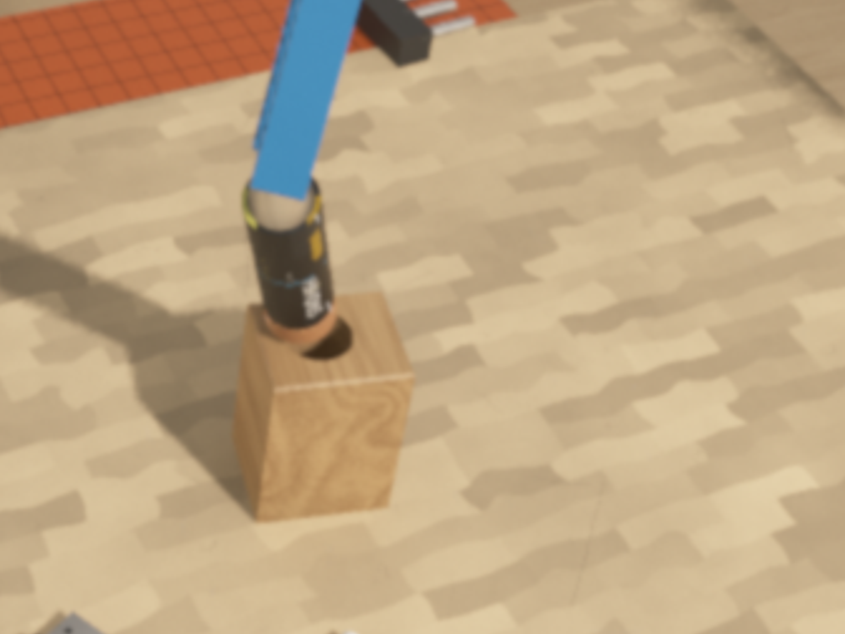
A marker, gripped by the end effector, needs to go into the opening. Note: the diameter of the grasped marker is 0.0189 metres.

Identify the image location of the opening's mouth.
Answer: [317, 334]
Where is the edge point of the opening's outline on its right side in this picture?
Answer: [353, 340]
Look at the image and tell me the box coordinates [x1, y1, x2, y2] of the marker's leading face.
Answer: [269, 284, 332, 341]
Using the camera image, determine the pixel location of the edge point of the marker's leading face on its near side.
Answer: [298, 341]
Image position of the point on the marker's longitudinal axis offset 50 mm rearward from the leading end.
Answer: [286, 228]
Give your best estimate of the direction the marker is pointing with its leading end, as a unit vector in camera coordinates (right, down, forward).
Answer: [0.10, 0.45, 0.89]
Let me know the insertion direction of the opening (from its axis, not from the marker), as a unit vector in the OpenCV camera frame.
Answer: [-0.08, 0.74, 0.67]
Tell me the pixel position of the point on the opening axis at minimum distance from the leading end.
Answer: [319, 320]
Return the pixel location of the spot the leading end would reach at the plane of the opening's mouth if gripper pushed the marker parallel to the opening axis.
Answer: [298, 327]
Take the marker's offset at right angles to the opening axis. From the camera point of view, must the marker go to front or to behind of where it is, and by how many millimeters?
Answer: To front, 1.7 mm
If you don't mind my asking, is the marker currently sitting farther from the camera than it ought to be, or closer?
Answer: farther
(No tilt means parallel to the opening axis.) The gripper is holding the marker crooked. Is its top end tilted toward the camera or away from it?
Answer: toward
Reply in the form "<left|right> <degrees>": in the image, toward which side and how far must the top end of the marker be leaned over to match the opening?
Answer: right 7
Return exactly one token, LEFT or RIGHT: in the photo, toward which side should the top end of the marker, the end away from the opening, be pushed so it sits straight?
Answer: RIGHT
